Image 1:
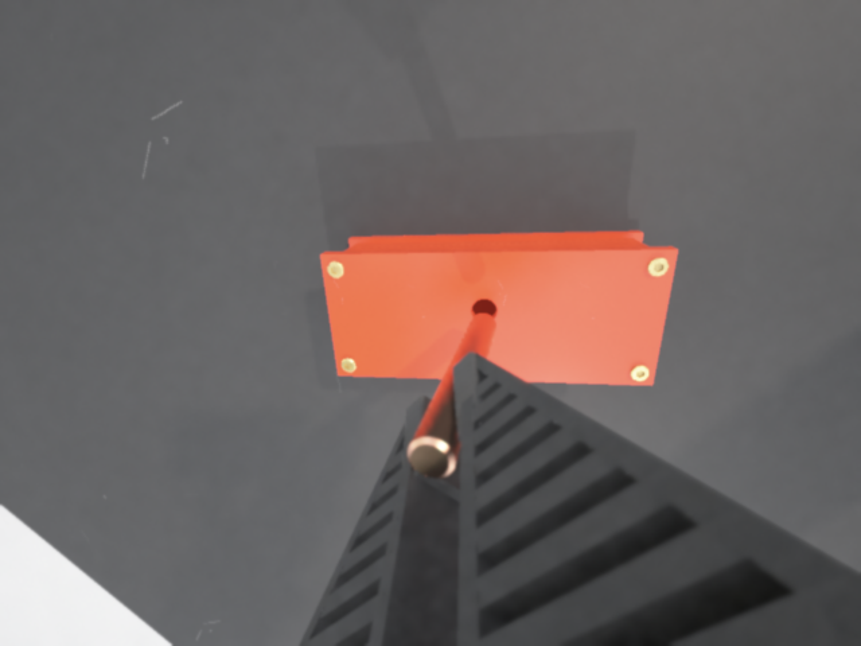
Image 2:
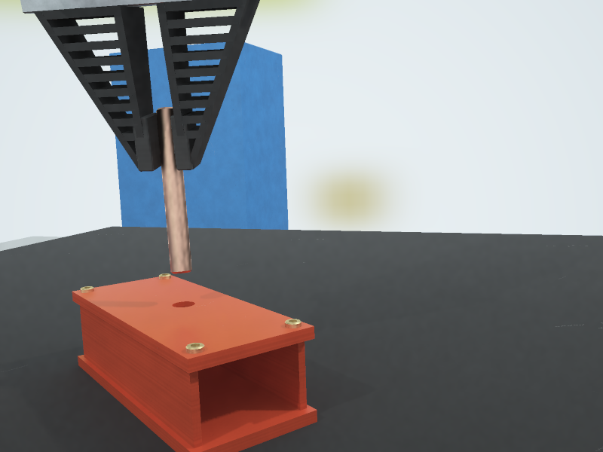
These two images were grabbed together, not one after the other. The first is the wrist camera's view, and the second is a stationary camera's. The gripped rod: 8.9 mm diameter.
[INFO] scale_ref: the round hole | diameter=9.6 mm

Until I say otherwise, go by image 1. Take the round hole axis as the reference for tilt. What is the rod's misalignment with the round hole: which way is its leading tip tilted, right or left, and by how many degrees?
Right, 7 degrees

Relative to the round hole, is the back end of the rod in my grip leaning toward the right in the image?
No

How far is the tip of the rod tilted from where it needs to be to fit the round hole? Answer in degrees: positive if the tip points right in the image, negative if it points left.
+7°
